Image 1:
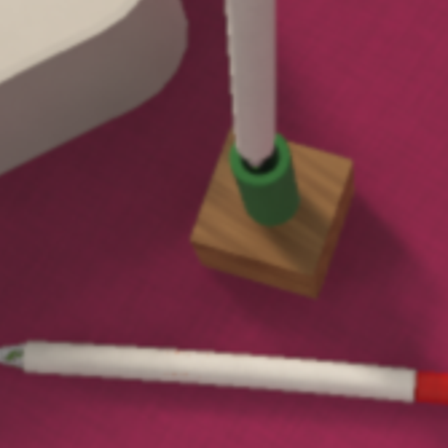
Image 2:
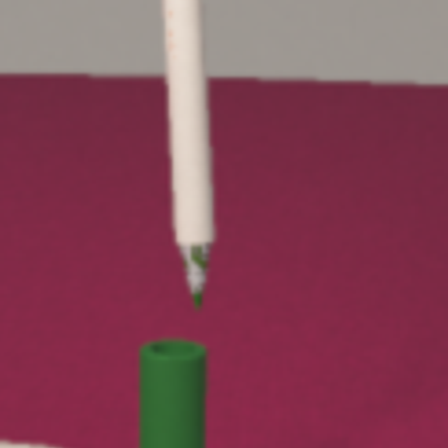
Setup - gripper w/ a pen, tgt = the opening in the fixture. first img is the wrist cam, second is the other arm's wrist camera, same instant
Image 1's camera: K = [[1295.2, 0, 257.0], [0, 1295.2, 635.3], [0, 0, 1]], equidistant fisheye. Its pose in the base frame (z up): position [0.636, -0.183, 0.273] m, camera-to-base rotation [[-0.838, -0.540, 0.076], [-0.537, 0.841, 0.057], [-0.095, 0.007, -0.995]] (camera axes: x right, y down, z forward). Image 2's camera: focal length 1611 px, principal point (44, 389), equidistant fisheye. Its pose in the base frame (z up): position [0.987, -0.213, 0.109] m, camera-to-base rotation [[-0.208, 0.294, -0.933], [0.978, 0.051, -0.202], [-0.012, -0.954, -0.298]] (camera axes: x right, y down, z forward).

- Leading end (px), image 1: (255, 167)
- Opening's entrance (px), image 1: (260, 156)
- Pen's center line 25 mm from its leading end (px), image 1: (254, 116)
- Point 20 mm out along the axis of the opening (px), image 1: (249, 119)
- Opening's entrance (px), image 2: (173, 348)
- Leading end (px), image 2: (198, 309)
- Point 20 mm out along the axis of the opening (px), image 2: (174, 241)
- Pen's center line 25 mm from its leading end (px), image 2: (192, 173)
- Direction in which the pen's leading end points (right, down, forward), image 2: [0.06, 0.97, 0.23]
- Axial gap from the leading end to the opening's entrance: 6.9 mm
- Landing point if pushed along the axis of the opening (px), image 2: (197, 345)
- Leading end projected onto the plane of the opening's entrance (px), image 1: (259, 179)

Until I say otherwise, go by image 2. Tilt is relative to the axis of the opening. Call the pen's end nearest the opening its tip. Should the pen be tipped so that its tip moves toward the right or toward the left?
Its tip should move toward the left.

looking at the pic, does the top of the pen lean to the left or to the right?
left

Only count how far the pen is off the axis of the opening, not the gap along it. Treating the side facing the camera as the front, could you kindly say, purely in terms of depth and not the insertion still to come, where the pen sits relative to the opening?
Behind it

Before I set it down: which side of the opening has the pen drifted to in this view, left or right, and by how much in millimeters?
Right, 4.5 millimeters

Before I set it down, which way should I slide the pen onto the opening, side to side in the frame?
Left

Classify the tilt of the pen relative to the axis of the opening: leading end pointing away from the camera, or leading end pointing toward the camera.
Toward

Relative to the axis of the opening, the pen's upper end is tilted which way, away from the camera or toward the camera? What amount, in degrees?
4° away

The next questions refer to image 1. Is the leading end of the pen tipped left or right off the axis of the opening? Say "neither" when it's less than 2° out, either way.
Left
